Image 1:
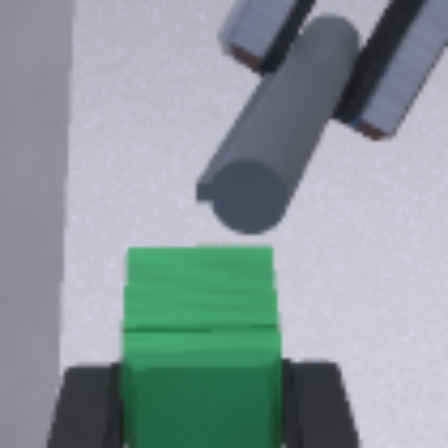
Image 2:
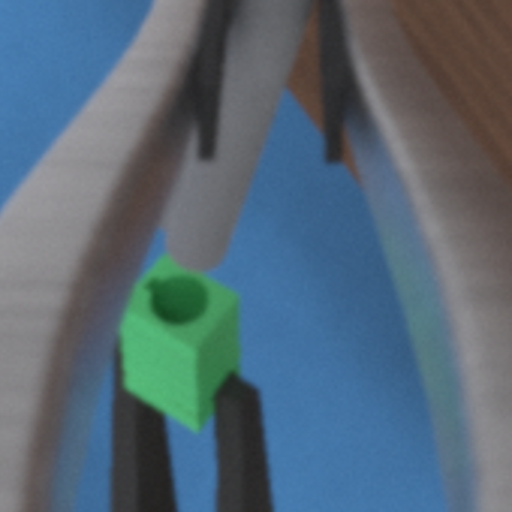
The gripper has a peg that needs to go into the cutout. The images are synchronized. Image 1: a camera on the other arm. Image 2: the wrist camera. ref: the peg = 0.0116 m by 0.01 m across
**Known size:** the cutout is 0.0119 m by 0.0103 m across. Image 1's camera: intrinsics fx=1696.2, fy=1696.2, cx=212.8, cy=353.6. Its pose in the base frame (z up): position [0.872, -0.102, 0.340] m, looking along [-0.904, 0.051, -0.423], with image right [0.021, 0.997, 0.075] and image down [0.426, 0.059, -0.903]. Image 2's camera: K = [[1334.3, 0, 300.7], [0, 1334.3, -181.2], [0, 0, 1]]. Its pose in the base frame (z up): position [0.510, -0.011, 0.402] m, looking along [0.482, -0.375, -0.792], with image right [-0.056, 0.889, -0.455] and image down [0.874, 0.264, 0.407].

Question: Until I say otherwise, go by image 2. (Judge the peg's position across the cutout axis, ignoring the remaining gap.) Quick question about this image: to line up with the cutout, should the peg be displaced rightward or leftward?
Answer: It should be displaced leftward.
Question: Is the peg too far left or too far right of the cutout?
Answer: right
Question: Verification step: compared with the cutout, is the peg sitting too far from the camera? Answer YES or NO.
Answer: NO
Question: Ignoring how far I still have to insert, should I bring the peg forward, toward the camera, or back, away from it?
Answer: I should bring it back.
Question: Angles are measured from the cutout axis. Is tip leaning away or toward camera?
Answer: away
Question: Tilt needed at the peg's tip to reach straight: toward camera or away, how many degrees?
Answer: Toward, 5°
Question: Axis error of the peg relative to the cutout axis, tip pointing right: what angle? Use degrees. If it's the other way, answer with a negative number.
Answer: -12
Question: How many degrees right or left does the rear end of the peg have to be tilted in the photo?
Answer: 12° left.
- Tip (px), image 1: (248, 197)
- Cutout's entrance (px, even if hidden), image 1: (200, 297)
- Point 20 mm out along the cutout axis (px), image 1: (199, 222)
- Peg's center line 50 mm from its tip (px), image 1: (311, 80)
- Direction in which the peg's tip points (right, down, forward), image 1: [-0.21, 0.43, -0.88]
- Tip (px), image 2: (196, 244)
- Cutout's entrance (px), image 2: (179, 299)
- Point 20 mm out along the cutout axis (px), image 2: (175, 221)
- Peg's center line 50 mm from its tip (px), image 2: (266, 30)
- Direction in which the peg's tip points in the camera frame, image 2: [-0.24, 0.78, 0.58]
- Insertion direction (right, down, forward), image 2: [-0.02, 0.84, 0.54]
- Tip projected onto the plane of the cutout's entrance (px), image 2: (199, 328)
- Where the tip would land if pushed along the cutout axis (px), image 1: (254, 275)
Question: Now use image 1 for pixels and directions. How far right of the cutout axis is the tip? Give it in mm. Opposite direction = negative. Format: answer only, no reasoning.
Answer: 6.3
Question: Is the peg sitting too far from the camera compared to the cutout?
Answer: No
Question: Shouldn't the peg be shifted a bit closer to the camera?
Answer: No
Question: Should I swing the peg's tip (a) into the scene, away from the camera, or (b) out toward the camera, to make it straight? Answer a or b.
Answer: a
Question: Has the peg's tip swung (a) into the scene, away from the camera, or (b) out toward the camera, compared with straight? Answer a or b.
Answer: b
